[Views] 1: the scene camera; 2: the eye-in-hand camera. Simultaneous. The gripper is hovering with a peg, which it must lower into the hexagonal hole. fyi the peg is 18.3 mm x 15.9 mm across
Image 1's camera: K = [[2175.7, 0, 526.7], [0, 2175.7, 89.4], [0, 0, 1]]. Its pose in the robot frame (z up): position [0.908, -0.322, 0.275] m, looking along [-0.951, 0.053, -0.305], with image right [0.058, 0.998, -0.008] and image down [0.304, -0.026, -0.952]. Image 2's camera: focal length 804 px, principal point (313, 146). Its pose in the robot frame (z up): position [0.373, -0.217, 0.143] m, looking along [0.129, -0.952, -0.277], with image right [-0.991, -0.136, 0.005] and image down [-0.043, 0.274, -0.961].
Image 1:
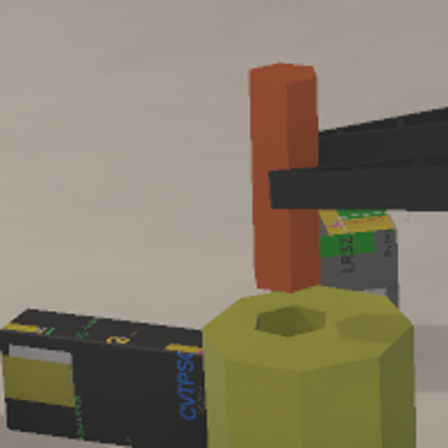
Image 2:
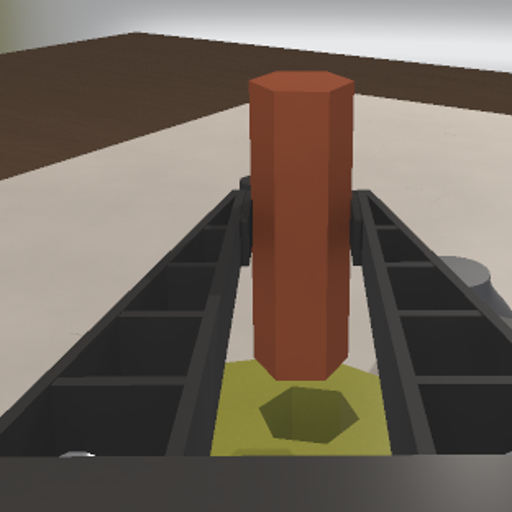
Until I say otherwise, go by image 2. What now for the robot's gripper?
Roll the peg 11° clockwise, as seen from its tail end. Move the peg 1.5 mm right and 0.6 mm toward the camera. Then guide it straight in.
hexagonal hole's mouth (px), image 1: (291, 321)
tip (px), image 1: (287, 279)
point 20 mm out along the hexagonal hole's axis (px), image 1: (287, 248)
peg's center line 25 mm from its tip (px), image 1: (285, 187)
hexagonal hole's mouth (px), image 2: (308, 413)
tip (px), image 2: (301, 357)
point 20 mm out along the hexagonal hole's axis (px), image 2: (309, 322)
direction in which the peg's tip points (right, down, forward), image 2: [-0.01, 0.95, 0.30]
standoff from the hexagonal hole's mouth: 12.2 mm
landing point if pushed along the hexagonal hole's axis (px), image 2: (300, 411)
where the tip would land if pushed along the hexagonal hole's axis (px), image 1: (289, 323)
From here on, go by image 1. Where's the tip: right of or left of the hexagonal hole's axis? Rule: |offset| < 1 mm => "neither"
neither
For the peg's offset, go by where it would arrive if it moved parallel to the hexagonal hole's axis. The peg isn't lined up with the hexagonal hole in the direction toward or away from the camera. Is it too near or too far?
Too near
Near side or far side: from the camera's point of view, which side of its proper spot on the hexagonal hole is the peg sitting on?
Near side
